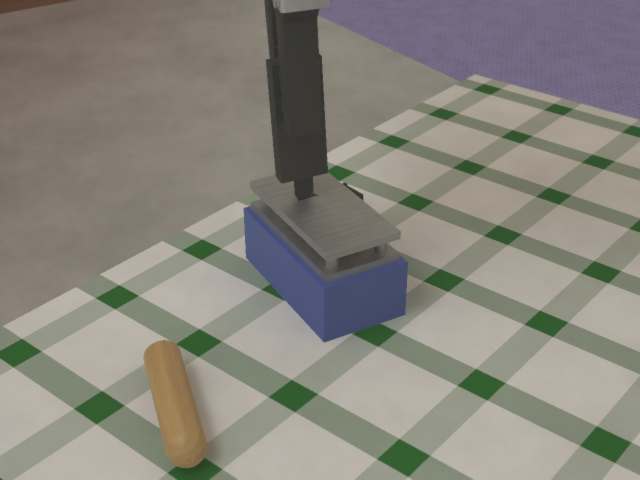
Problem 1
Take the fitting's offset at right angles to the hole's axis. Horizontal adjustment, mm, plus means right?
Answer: 1.3 mm
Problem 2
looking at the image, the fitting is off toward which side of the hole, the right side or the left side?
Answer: the left side
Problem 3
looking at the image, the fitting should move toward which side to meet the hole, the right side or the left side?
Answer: the right side
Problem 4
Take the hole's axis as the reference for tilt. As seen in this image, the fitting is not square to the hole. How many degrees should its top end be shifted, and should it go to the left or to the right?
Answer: 3 degrees, to the right
